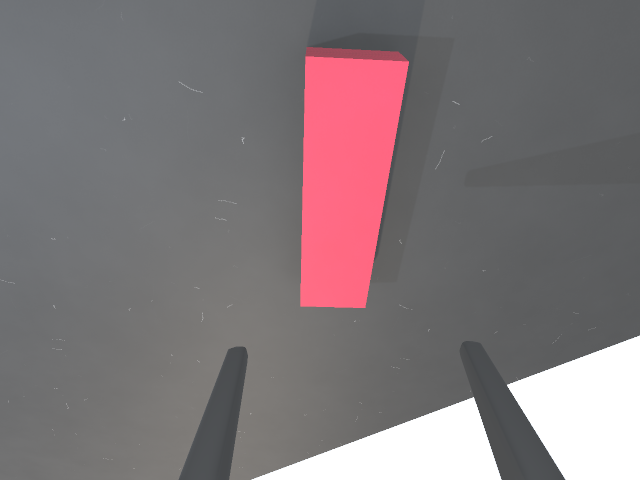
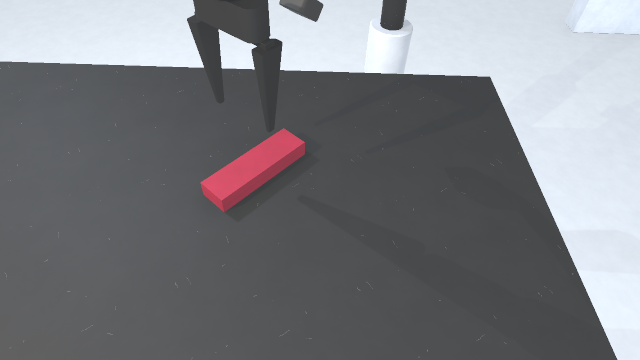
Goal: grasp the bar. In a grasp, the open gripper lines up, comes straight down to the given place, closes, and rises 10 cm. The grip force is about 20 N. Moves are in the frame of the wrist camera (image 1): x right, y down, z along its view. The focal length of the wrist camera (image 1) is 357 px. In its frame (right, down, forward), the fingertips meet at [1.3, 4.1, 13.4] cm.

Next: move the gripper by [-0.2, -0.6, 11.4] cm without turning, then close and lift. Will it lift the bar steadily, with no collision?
Yes.

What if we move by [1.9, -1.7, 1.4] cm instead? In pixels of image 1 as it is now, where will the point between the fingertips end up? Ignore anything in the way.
[396, 297]

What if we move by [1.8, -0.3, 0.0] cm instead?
[402, 342]
